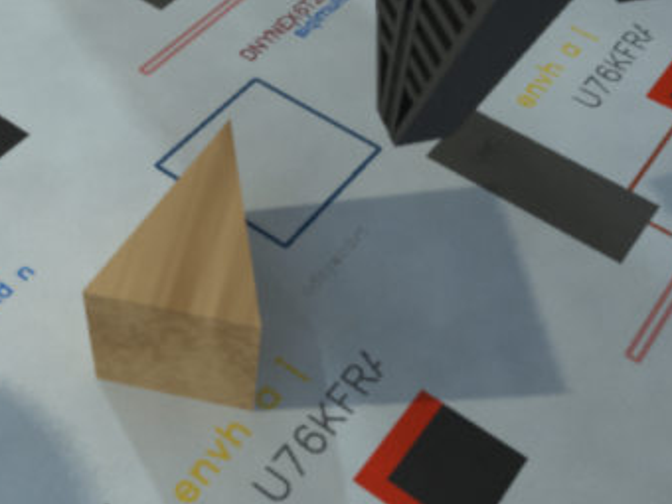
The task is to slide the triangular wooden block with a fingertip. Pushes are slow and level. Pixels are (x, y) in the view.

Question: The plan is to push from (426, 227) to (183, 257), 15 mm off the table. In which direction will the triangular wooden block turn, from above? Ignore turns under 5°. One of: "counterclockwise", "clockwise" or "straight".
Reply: counterclockwise
